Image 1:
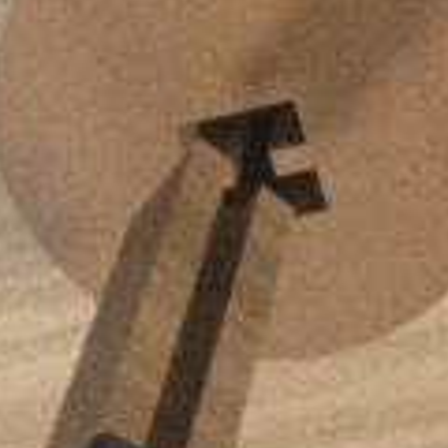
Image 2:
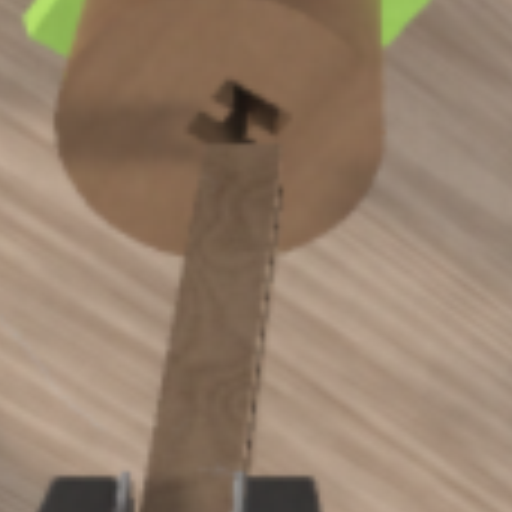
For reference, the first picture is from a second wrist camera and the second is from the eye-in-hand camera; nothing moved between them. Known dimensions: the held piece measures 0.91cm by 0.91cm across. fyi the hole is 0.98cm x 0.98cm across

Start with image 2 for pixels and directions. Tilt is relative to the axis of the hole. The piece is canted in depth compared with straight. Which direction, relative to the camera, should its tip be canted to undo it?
Away from the camera

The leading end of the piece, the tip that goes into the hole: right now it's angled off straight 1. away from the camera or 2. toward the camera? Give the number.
2

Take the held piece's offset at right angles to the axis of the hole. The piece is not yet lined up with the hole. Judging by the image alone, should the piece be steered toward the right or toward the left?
Toward the left

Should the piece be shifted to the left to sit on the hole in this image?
Yes

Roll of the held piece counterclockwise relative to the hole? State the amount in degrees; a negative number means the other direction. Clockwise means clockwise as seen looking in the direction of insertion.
36

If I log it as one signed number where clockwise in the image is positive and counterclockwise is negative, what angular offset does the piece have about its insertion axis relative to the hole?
-36°

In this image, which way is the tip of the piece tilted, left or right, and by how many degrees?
Right, 2 degrees

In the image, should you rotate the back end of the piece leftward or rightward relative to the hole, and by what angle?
Rightward, 2°

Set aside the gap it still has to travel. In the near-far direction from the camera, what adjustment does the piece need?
Move it nearer the camera.

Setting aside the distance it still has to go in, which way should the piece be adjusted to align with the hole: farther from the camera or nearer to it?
Nearer

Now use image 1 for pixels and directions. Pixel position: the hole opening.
(251, 168)

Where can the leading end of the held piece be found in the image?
(211, 215)

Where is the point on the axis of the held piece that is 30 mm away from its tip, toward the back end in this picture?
(151, 409)

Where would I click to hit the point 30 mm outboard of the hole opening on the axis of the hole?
(203, 374)

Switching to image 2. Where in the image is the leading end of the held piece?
(245, 172)

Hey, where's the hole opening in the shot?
(238, 123)

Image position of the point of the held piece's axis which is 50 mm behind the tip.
(197, 490)

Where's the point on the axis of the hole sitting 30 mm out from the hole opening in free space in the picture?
(223, 277)

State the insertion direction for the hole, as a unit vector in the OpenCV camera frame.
[0.01, -0.78, 0.62]

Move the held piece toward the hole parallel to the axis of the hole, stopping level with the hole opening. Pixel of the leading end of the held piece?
(248, 135)

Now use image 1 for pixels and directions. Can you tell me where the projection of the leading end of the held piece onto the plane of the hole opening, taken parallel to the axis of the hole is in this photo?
(224, 165)

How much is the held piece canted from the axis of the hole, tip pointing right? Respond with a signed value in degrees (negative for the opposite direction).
1
